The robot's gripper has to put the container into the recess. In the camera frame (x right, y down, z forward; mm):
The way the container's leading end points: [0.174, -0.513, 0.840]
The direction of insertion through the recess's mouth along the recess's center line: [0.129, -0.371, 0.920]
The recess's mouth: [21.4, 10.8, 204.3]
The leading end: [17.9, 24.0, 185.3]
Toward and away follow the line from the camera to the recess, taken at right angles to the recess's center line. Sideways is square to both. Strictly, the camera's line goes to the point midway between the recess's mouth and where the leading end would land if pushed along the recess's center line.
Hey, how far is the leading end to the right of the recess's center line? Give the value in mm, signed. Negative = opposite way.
0
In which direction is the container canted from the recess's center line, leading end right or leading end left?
right
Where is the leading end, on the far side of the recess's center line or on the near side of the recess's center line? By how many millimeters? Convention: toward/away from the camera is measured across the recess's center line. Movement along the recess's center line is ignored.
5 mm to the far side
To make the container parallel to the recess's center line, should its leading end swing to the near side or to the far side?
far side
